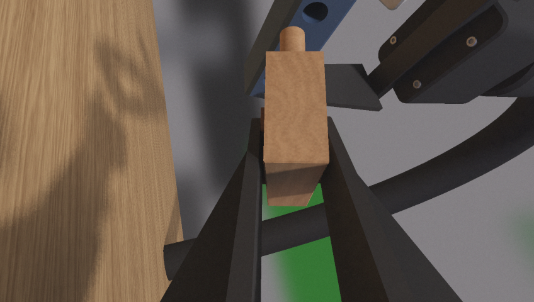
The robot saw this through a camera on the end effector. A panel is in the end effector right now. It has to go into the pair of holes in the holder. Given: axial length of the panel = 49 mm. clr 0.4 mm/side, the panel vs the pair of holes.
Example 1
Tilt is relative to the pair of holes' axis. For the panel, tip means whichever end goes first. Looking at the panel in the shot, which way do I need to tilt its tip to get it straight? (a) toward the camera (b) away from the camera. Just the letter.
b

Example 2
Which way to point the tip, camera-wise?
Away from the camera.

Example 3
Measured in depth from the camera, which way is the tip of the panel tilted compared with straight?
Toward the camera

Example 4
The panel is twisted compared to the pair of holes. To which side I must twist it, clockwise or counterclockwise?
Clockwise

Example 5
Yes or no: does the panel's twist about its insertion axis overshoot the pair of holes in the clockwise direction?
No

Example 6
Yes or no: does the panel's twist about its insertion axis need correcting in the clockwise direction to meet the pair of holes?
Yes

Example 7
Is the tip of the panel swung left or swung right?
It's swung right.

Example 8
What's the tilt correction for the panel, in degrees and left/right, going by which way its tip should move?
4° left

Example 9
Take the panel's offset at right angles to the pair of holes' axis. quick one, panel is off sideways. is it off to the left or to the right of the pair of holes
to the left

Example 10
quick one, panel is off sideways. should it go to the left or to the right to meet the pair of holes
to the right

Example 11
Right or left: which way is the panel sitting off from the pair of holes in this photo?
left
